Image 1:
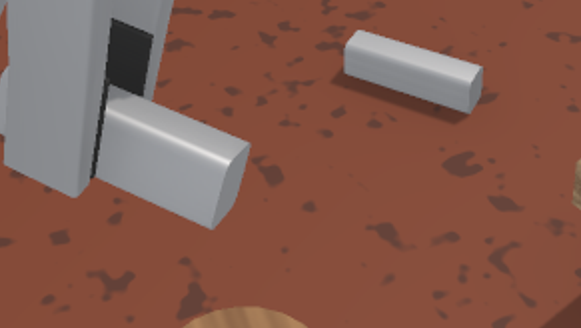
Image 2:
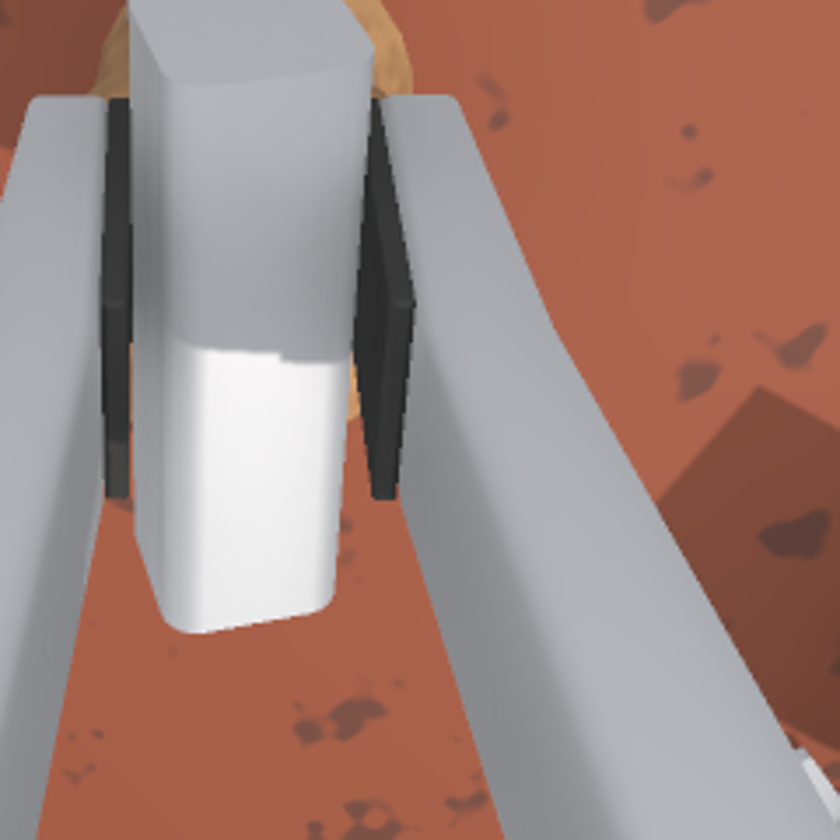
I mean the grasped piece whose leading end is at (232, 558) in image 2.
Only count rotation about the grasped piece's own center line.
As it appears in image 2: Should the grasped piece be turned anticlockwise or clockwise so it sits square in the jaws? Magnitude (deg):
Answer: clockwise, 14.1°
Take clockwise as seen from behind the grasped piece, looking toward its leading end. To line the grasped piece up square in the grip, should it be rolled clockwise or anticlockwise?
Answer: clockwise
